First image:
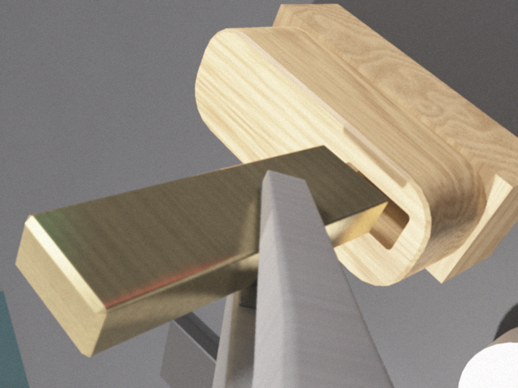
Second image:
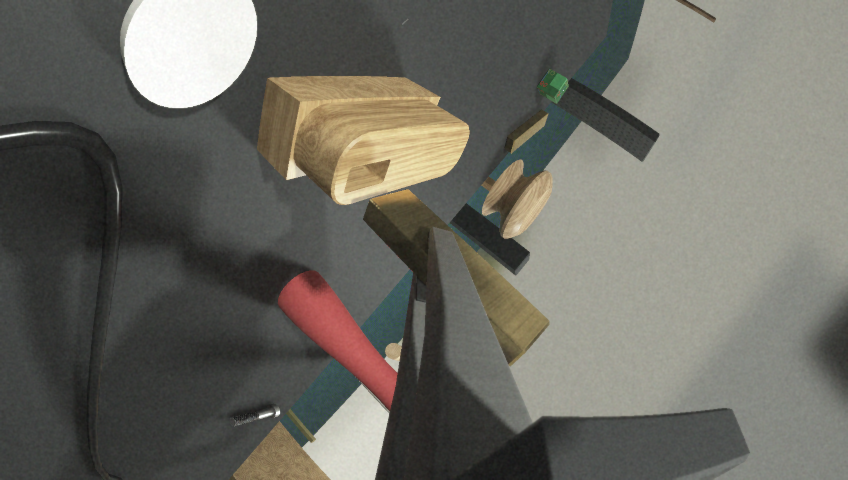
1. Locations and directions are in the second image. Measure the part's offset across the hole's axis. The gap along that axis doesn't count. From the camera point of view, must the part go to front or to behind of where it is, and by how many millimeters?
To front, 4.6 mm
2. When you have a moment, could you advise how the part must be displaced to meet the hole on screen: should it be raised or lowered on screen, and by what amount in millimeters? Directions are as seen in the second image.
Raised, 3.2 mm
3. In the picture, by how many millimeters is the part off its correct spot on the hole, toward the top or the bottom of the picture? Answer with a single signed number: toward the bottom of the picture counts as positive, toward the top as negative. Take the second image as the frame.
+3.2 mm
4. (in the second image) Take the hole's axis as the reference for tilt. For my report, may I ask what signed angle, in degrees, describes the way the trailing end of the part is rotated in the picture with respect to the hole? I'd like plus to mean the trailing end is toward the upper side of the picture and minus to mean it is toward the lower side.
-4°
